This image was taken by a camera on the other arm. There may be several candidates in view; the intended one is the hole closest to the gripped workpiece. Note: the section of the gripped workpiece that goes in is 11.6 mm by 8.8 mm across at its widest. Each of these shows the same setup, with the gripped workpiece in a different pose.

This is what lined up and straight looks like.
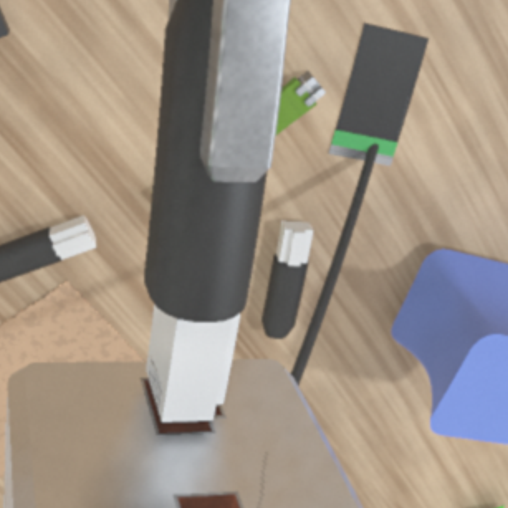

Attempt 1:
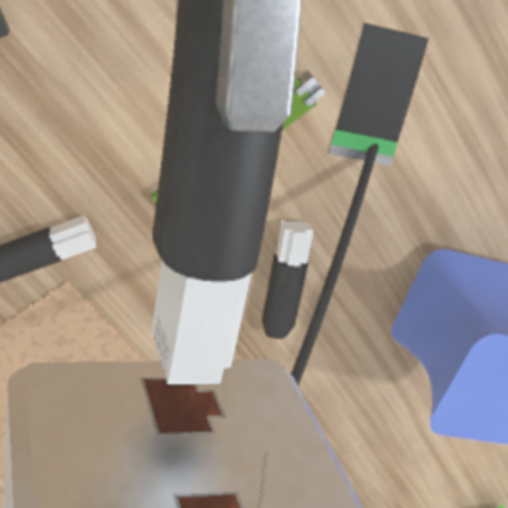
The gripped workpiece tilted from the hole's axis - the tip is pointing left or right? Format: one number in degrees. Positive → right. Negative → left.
-2

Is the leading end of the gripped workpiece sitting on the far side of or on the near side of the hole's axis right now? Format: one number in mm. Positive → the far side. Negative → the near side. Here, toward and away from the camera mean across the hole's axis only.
0.2

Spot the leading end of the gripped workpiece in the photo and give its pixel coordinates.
(184, 357)

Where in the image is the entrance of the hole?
(176, 404)

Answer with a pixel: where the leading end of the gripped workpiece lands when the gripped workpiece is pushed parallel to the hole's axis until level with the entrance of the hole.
(176, 404)

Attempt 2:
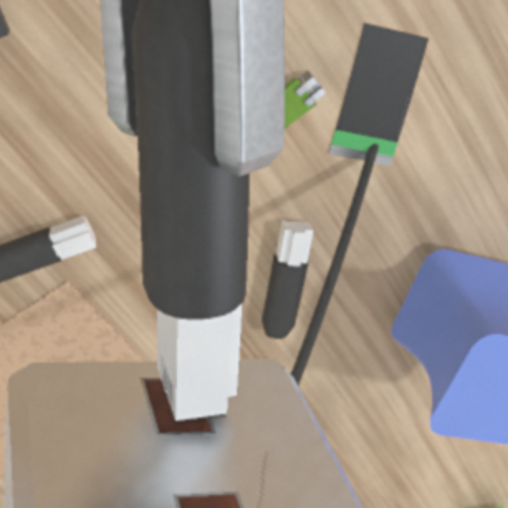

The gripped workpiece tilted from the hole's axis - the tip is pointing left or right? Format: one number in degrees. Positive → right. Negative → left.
6

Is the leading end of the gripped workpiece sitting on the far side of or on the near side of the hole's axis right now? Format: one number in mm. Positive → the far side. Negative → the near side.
0.8

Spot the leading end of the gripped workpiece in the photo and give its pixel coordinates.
(190, 391)

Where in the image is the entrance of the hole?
(176, 404)

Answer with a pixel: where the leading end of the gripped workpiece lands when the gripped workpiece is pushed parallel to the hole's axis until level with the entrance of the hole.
(188, 403)
